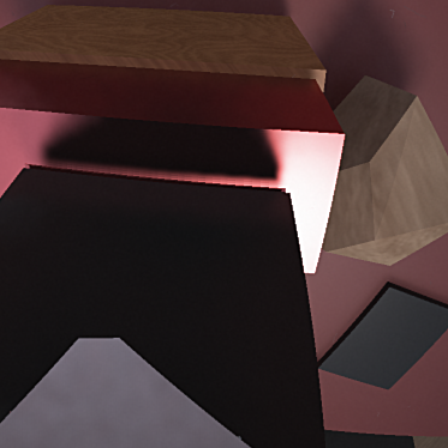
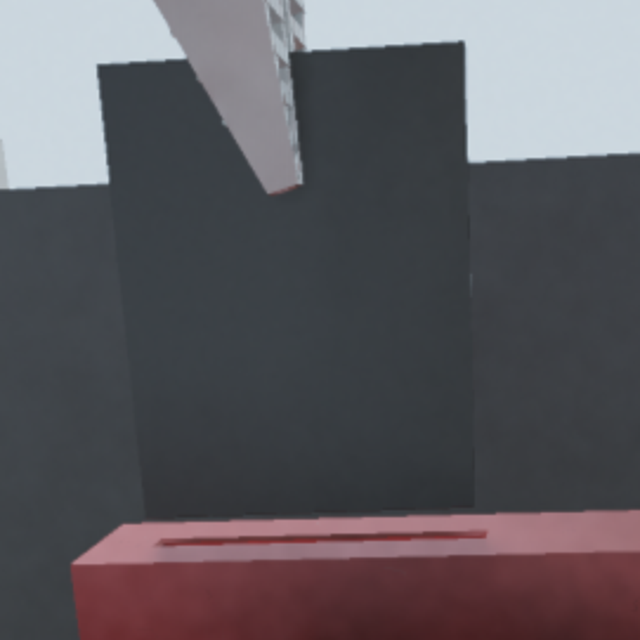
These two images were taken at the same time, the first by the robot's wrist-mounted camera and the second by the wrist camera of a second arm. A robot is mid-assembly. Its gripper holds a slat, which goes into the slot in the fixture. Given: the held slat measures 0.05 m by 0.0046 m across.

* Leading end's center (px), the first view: [153, 192]
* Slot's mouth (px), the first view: [151, 191]
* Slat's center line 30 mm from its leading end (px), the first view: [122, 299]
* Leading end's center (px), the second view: [310, 510]
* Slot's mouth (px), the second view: [320, 538]
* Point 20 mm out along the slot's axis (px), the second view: [312, 404]
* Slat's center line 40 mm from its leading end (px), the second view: [291, 224]
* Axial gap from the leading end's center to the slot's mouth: 4.7 mm
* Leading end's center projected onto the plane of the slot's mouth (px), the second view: [312, 542]
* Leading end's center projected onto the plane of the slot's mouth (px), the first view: [156, 180]
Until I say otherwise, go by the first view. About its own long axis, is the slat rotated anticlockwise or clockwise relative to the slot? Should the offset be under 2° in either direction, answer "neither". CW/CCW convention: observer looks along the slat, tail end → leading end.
neither
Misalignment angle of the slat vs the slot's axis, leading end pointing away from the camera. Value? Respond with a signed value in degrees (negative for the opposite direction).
-1
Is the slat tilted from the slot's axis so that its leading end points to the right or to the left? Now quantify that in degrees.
Left, 1°
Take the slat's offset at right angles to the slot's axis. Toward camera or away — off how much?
2.8 mm toward the camera.
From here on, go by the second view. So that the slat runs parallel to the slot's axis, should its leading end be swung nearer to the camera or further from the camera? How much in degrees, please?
Further, 1°
